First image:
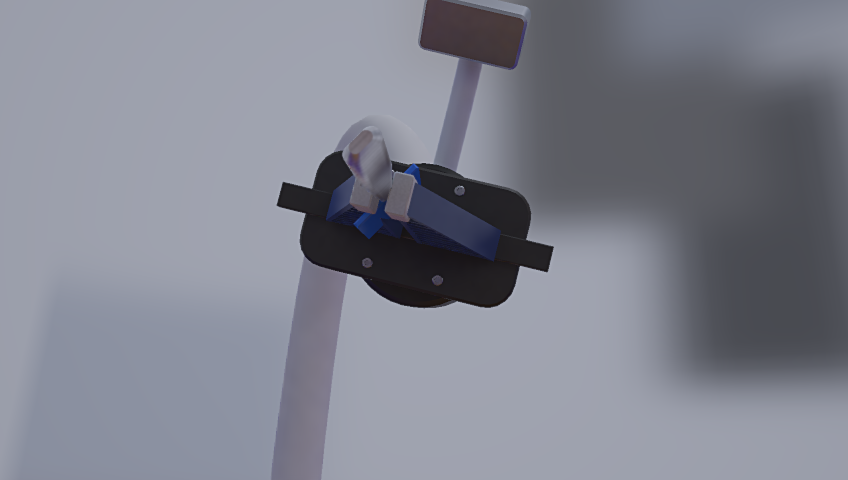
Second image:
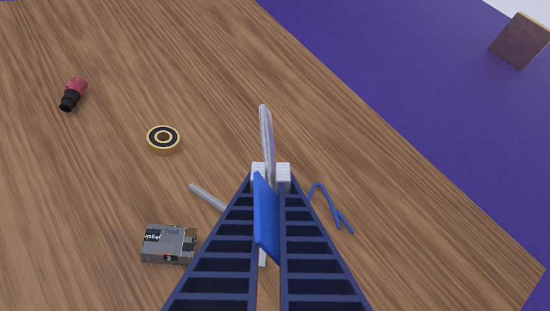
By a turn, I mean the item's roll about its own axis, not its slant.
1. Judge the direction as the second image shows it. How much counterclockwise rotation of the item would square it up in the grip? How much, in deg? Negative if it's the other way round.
-30

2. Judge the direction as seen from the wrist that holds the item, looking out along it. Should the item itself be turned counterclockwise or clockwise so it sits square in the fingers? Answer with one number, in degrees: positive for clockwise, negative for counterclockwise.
30

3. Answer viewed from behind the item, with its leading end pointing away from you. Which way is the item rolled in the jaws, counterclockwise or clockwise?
Counterclockwise
